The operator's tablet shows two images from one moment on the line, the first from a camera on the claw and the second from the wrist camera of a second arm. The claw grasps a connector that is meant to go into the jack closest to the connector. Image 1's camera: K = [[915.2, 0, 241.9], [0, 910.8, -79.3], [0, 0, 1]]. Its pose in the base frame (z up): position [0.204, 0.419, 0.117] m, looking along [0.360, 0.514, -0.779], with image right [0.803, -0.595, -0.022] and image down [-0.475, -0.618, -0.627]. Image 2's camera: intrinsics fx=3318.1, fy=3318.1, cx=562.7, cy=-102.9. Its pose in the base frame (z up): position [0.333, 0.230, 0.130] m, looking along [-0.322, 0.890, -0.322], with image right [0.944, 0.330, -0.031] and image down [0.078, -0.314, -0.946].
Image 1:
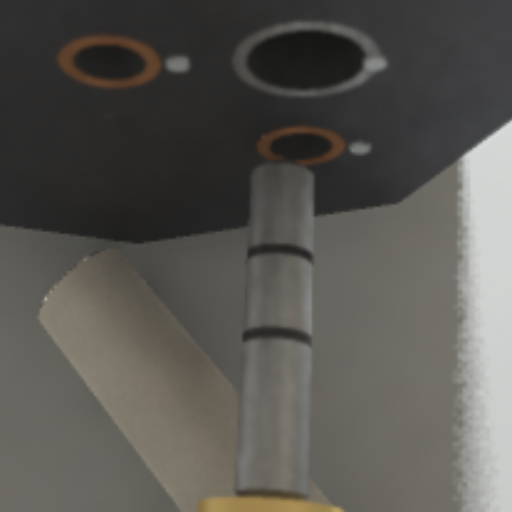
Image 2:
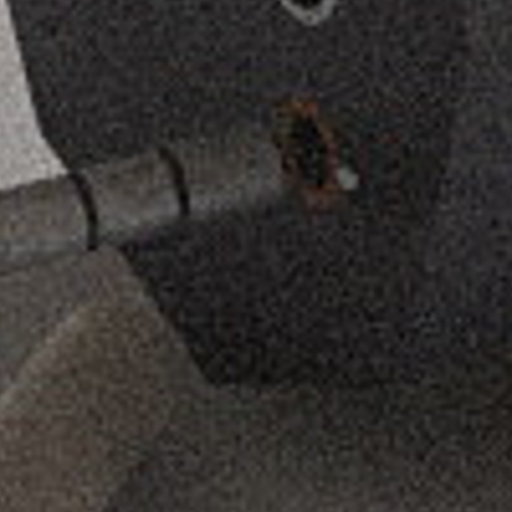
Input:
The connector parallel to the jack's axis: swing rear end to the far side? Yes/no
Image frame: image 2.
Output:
No
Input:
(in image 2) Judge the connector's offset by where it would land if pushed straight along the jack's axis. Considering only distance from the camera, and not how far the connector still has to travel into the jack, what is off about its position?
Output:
It is too far from the camera
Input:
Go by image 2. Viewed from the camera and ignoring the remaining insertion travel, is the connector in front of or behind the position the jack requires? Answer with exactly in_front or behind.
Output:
behind
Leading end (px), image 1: (282, 167)
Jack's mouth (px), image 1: (300, 146)
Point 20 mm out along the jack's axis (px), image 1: (308, 352)
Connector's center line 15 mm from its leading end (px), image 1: (277, 319)
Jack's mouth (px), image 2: (309, 152)
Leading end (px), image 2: (277, 161)
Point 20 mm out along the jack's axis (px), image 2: (78, 216)
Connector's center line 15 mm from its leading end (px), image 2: (101, 206)
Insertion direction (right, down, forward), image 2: [0.83, -0.20, 0.52]
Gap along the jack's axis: 2 mm
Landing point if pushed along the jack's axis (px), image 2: (297, 155)
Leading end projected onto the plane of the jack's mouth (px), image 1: (282, 150)
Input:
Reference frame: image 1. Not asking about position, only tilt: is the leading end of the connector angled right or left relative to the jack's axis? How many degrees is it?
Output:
Right, 3 degrees
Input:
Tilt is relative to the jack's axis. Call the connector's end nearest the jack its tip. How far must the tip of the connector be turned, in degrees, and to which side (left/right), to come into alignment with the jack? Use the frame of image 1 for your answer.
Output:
3 degrees, left
